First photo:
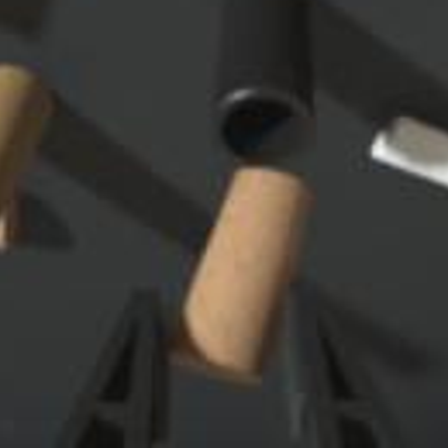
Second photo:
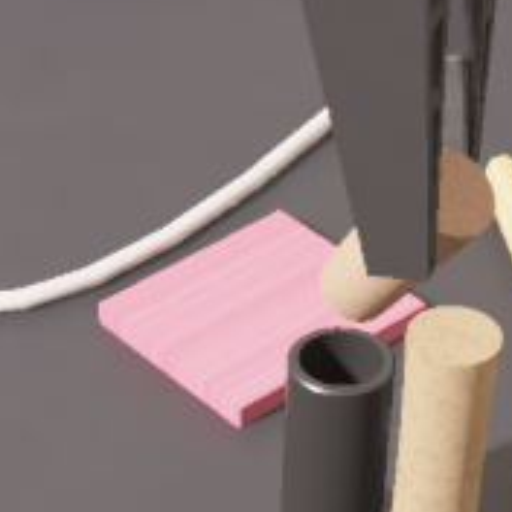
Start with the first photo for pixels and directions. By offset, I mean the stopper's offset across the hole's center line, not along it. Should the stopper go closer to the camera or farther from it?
Closer

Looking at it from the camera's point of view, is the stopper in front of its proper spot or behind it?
behind

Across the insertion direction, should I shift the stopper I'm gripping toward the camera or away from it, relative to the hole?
I should shift it toward the camera.

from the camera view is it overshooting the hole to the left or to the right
to the right

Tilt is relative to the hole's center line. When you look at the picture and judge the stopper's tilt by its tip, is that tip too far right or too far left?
The tip is too far right.

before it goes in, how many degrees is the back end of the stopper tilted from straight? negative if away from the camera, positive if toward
-30°
